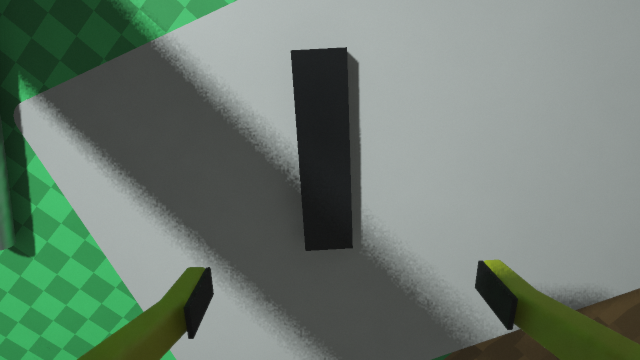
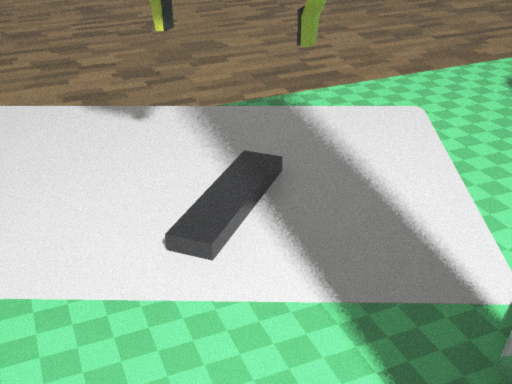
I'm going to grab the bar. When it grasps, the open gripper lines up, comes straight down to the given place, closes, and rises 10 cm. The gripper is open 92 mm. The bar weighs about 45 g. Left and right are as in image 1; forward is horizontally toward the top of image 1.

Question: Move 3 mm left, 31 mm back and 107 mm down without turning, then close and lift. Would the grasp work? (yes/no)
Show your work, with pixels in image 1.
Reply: Open fingertips: (257, 229) and (393, 225)
Their height above the table: 8 mm
Way in: clear.
The fingers overlap it by 4 mm from their tips.
Width at the pads: 31 mm
Once gripped, the pads press on it head-on.
Weight: about 45 g
Center of mass: (324, 155), 49 mm horizontally from the middle of where it's gripped
The pads can hold that.
Answer: yes
